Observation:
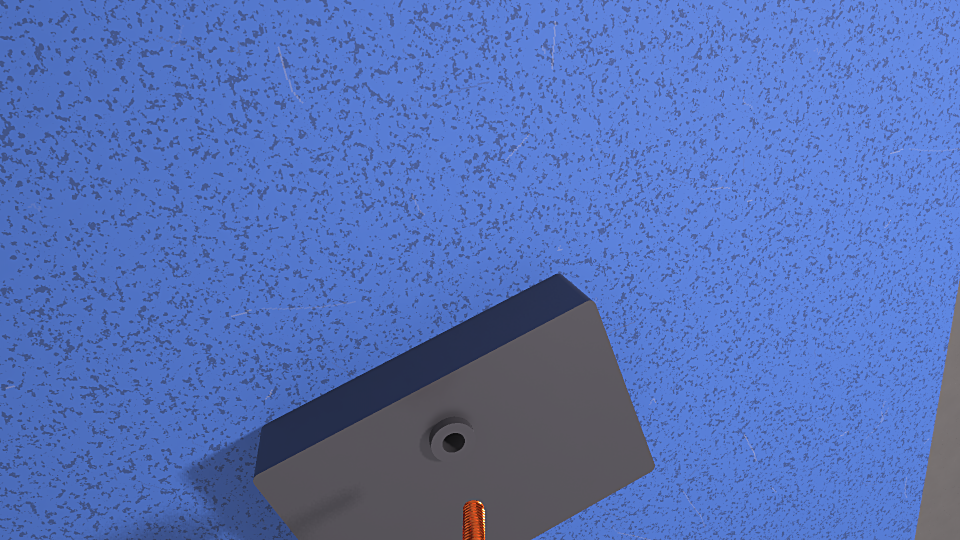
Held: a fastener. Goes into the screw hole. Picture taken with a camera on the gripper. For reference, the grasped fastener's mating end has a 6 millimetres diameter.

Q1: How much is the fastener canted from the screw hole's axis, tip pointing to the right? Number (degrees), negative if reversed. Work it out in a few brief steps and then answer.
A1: Tip at [473, 508]
10 mm back along its center line: [473, 537]
If it were straight, that would be at [483, 536]
The difference has a component of 9.7 px to the left
At about 3.94 px/mm, that's 9.7 / 3.94 = 2.5 mm
Its tail end leans asin(2.5 / 10) = 14° that way, so its tip points to the right
Answer: 14
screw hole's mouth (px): [453, 442]
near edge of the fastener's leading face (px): [470, 499]
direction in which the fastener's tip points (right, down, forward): [0.00, -0.33, 0.94]
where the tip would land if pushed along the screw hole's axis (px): [450, 443]
